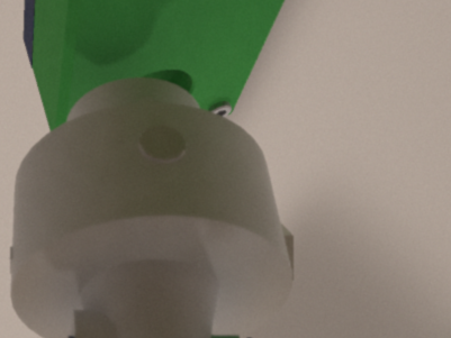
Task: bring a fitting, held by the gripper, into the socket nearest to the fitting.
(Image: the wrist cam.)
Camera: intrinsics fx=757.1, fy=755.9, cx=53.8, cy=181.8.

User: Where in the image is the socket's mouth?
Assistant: [154, 95]

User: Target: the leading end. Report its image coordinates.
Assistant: [131, 101]

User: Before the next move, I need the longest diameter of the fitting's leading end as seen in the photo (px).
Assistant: 60

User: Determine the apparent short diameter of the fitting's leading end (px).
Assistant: 42

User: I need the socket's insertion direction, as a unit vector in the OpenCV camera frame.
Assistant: [-0.24, -0.86, 0.45]

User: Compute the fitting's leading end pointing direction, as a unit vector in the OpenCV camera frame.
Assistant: [0.00, -0.78, 0.62]

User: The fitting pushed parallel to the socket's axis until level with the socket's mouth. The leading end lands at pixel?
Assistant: [122, 75]

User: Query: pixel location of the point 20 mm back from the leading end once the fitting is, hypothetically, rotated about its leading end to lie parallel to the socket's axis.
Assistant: [163, 193]

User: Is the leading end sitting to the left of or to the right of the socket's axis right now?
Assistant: Left

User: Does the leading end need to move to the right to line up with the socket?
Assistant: Yes

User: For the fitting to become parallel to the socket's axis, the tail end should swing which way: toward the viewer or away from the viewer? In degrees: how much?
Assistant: 14.4 degrees away

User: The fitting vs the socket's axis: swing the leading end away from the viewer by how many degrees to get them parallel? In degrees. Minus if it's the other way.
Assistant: -14.4

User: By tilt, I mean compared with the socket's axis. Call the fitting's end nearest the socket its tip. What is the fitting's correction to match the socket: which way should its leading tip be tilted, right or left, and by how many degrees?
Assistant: Left, 9.6 degrees

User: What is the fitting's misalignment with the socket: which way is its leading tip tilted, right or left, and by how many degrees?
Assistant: Right, 9.6 degrees

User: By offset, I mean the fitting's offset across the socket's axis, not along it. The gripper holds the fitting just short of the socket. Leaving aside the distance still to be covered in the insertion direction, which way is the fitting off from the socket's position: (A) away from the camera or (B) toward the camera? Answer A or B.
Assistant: B
